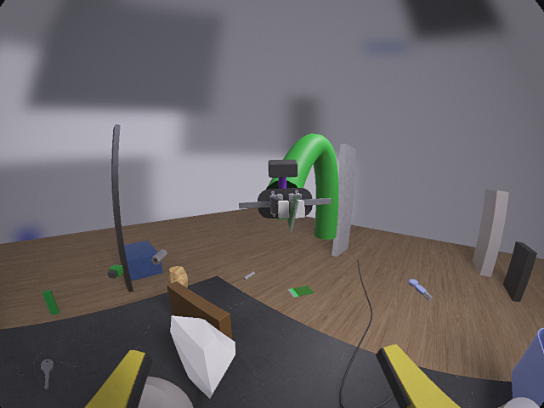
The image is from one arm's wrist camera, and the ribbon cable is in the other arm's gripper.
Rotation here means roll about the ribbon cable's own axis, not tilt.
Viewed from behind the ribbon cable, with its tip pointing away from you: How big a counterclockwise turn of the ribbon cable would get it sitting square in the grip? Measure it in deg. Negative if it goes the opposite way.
-15
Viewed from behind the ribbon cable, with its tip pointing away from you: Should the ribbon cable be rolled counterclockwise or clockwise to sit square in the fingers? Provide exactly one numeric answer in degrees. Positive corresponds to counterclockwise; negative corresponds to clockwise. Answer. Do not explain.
-15
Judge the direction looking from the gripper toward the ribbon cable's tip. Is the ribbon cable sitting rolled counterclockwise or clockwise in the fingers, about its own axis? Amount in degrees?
counterclockwise, 15°
